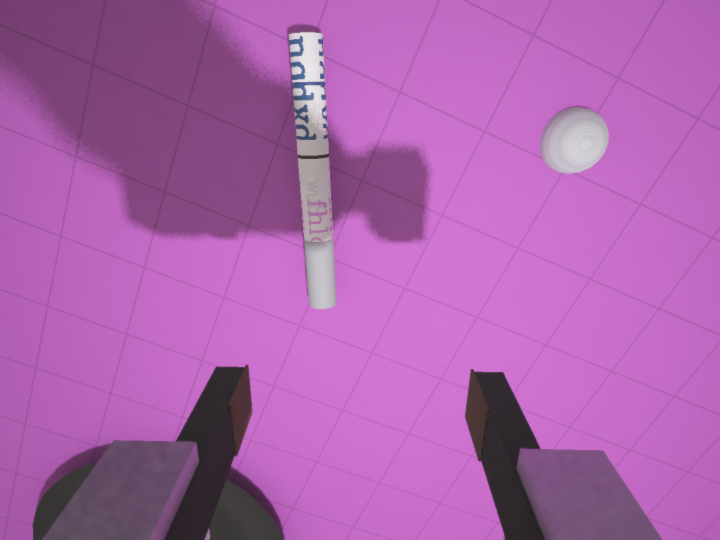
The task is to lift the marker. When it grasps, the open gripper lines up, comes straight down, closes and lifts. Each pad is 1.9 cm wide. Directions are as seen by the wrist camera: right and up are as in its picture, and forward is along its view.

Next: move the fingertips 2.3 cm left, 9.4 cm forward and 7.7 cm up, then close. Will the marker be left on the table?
No.

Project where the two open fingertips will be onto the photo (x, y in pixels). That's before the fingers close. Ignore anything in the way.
[251, 198] and [383, 201]
